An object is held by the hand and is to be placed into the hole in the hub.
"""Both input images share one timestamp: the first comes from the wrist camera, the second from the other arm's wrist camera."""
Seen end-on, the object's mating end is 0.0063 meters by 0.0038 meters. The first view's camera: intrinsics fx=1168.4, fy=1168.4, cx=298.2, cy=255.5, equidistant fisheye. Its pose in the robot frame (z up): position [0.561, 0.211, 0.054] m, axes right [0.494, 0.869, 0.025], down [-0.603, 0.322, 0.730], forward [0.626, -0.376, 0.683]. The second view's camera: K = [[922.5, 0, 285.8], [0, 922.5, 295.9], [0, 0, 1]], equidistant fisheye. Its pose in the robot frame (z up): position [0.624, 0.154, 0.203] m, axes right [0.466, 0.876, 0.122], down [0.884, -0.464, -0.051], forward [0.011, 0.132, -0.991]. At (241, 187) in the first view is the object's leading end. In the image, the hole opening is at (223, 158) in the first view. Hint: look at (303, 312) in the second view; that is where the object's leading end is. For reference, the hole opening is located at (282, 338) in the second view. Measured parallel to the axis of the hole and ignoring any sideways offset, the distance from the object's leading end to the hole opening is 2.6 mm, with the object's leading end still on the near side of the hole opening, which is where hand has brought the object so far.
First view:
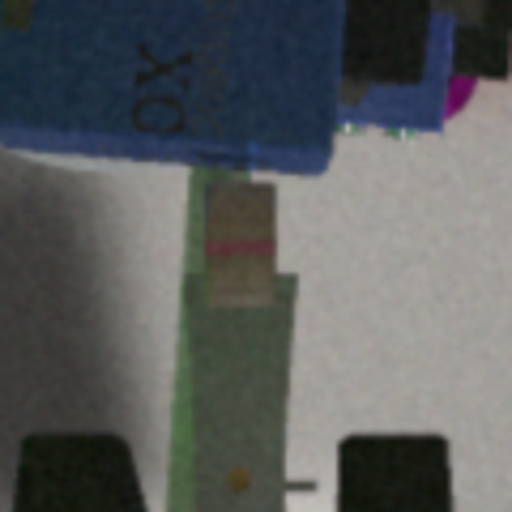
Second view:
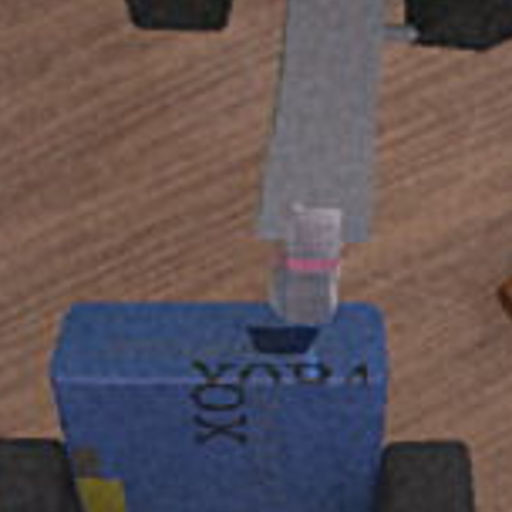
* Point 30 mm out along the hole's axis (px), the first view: (193, 493)
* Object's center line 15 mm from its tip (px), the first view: (241, 354)
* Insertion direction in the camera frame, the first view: [0.08, -0.99, 0.11]
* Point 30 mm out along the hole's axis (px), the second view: (281, 29)
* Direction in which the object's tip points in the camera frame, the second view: [-0.08, 0.86, 0.50]
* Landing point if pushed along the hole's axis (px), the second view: (303, 334)
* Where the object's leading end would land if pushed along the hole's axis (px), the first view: (244, 159)
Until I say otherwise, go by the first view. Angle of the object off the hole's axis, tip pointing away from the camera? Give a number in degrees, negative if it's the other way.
7
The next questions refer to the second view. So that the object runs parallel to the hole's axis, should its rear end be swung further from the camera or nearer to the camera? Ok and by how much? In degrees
7 degrees nearer
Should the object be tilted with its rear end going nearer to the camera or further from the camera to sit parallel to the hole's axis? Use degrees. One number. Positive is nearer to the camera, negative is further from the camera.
7
